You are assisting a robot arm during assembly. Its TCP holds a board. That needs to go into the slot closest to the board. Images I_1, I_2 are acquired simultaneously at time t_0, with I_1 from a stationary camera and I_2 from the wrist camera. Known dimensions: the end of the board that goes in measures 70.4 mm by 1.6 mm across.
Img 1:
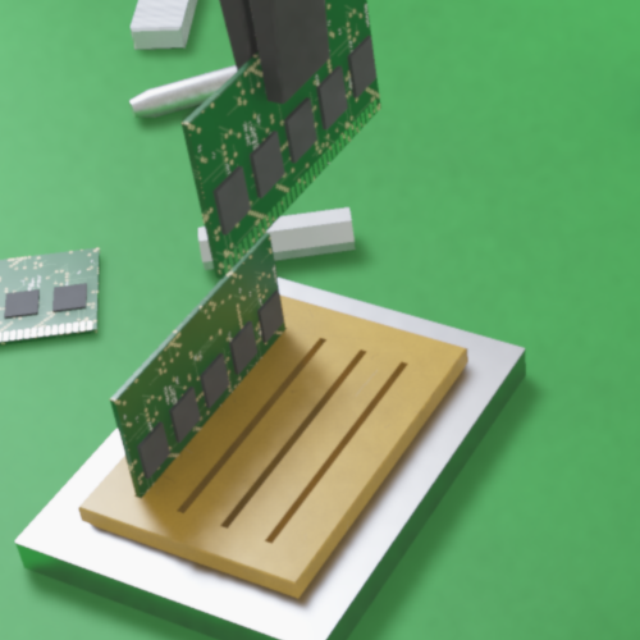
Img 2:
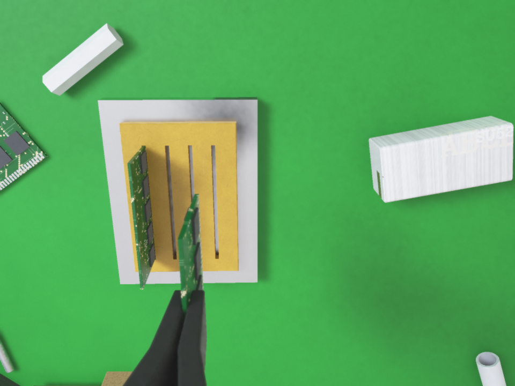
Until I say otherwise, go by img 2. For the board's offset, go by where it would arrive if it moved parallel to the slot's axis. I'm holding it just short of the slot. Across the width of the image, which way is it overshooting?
To the left.
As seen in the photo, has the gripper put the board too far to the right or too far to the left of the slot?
It has put it too far to the left.
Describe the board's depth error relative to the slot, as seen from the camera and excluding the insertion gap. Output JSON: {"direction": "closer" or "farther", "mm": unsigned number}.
{"direction": "closer", "mm": 2}
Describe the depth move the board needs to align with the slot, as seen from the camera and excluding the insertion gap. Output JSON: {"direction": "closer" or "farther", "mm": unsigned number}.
{"direction": "farther", "mm": 2}
